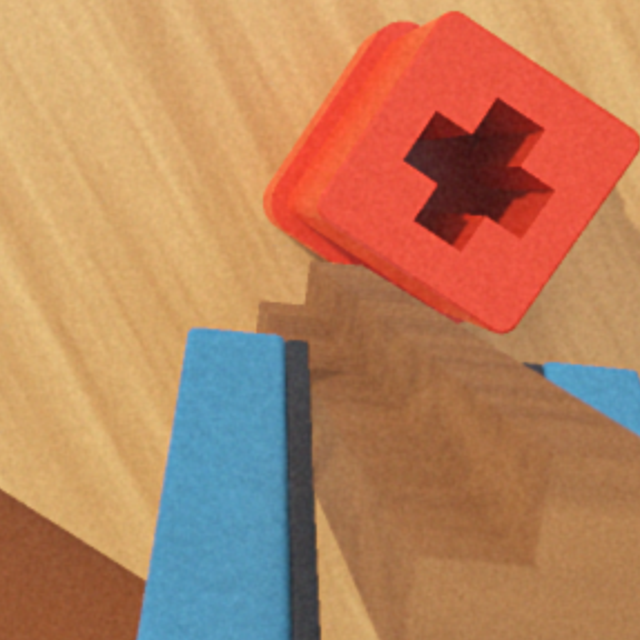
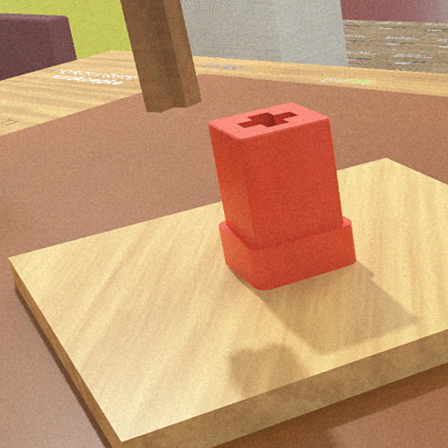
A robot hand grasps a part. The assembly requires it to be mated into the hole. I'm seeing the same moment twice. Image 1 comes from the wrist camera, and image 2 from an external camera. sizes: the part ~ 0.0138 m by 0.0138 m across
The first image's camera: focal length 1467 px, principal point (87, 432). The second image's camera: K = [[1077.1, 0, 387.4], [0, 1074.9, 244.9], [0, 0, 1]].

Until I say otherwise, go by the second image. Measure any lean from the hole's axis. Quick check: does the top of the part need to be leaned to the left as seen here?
No.
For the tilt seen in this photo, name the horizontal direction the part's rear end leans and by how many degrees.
Left, 2°
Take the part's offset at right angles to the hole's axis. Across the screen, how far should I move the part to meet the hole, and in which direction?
22 mm to the right
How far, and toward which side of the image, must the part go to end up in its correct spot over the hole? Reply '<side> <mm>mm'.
right 22mm
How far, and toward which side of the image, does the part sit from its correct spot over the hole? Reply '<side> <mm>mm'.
left 22mm
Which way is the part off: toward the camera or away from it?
Toward the camera, 2 mm.
